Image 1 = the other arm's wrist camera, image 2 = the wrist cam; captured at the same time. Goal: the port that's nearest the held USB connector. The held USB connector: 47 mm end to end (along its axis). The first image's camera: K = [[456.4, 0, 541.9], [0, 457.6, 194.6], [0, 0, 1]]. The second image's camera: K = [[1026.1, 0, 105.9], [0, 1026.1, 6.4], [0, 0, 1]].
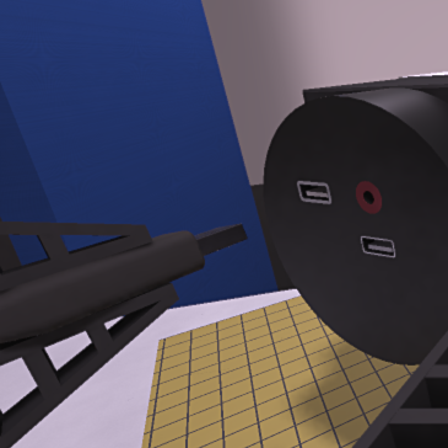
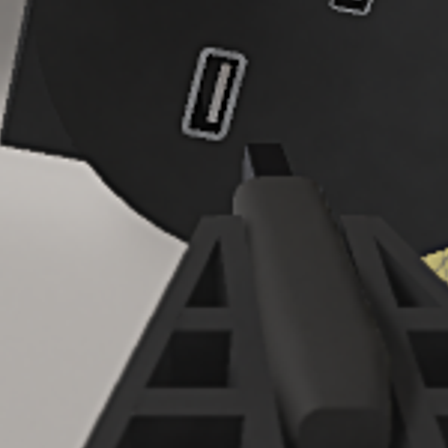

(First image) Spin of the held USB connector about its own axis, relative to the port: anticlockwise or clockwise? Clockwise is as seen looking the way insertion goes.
Anticlockwise
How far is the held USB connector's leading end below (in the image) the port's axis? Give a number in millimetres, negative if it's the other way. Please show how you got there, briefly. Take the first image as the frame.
Tip at [232, 232], port at [314, 192]
Gap along the axis ≈ 27.1 mm
Pushed straight in, it lands at [316, 202]
Its miss has a component of 10.1 px toward the bottom of the picture
Scale that way ≈ 3.17 px/mm
Offset = 10.1 / 3.17 = 3.2 mm
Final answer: 3.2
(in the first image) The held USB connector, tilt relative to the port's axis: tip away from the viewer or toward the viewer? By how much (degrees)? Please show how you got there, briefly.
If it were straight, the held USB connector would be seen about 63° from end-on
It's seen about 63° from end-on
Its tail end leans 63 - 63 = 0°
Final answer: 0 degrees
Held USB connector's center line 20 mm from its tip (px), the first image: [147, 264]
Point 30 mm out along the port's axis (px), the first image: [217, 225]
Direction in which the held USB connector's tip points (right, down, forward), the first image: [0.42, -0.30, 0.86]
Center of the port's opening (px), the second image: [213, 94]
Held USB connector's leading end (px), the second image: [260, 185]
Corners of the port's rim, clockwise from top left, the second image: [207, 53], [239, 59], [219, 134], [188, 128]
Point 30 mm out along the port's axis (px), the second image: [237, 194]
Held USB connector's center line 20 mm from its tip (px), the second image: [287, 278]
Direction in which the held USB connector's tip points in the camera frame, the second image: [0.00, -0.33, 0.95]
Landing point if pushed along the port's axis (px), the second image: [235, 96]
